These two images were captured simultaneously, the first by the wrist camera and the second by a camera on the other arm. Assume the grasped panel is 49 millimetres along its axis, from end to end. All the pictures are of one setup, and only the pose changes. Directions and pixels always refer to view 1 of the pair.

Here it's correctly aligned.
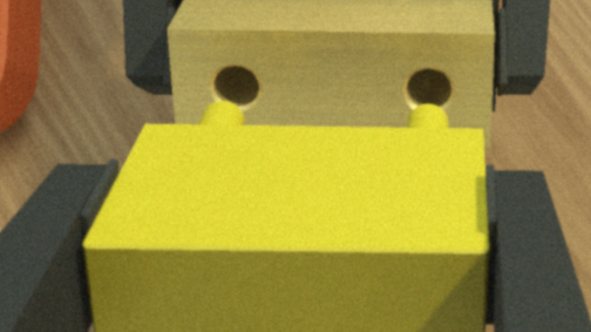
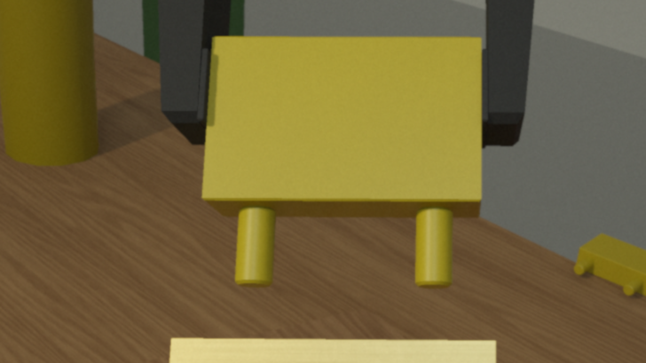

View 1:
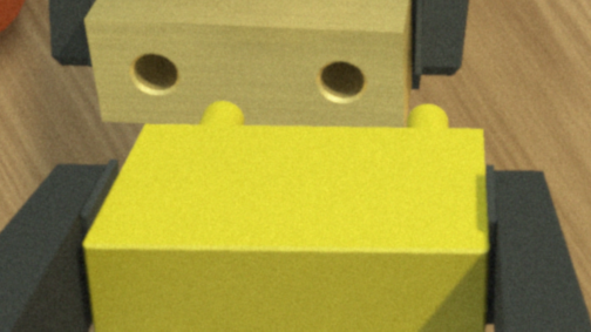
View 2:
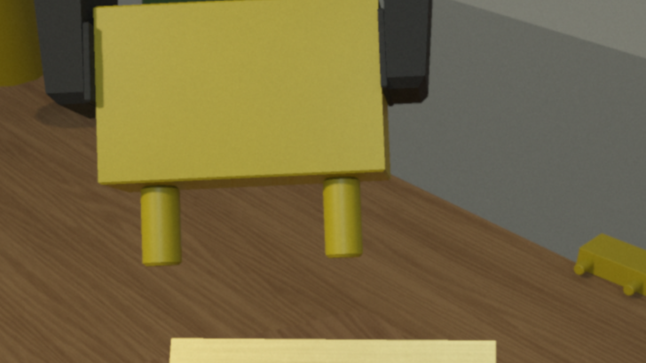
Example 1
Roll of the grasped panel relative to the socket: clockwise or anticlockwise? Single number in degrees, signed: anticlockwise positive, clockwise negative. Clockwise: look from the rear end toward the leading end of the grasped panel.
0
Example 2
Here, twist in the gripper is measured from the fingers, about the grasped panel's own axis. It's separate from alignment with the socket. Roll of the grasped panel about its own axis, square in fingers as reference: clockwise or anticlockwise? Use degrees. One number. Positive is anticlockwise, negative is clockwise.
0
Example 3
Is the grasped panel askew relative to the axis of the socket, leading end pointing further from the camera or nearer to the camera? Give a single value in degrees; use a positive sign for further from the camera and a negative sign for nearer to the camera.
9
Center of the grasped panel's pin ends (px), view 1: (326, 119)
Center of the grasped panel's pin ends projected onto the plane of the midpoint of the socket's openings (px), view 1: (338, 68)

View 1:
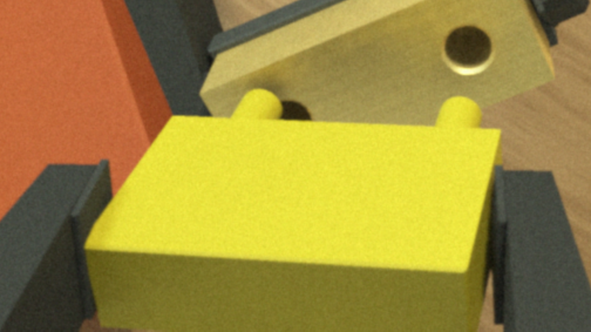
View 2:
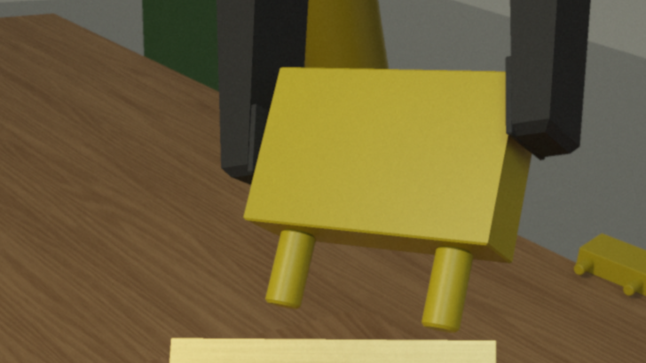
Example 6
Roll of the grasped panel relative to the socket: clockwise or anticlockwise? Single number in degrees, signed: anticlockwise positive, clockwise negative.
-21
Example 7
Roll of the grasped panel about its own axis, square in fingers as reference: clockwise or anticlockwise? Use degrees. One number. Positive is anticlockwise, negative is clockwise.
4
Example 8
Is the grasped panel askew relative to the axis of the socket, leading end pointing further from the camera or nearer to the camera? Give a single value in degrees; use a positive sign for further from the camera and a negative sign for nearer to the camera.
-6
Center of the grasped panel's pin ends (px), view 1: (360, 109)
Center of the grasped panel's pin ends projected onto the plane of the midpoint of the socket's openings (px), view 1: (363, 94)

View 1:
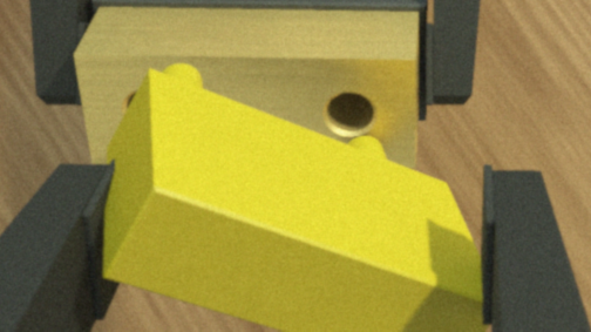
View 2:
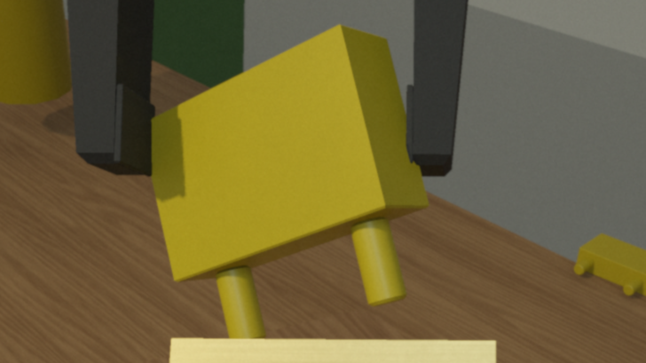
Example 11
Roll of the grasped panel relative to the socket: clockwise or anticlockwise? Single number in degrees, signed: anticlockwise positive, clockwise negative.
-31
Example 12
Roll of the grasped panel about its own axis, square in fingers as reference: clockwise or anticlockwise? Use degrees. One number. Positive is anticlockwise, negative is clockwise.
-30
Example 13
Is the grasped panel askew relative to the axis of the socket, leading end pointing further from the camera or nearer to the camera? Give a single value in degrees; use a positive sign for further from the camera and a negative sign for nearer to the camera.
9
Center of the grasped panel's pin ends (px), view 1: (274, 118)
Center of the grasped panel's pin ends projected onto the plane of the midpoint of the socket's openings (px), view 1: (277, 105)

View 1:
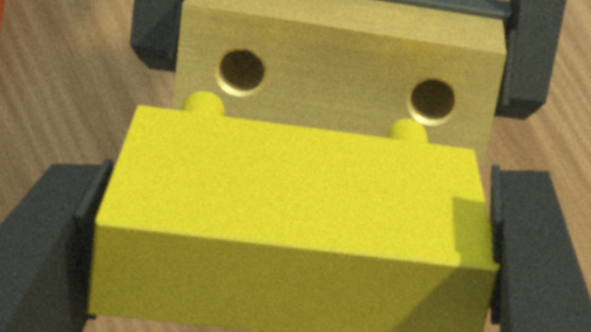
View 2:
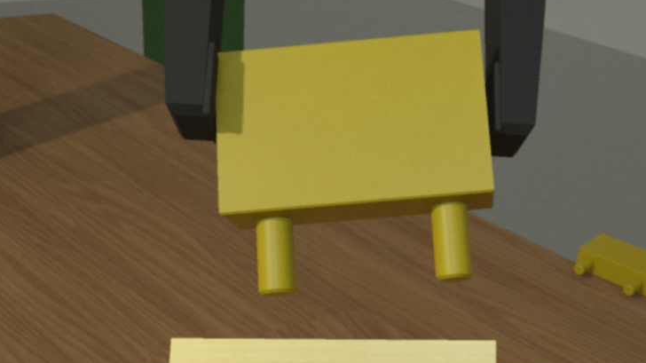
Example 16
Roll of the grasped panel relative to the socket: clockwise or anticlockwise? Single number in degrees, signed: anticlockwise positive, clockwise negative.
-2
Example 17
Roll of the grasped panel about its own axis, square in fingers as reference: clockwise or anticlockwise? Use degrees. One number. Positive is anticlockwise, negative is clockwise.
-10
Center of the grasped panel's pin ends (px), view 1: (306, 122)
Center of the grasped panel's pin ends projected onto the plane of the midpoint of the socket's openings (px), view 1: (313, 93)
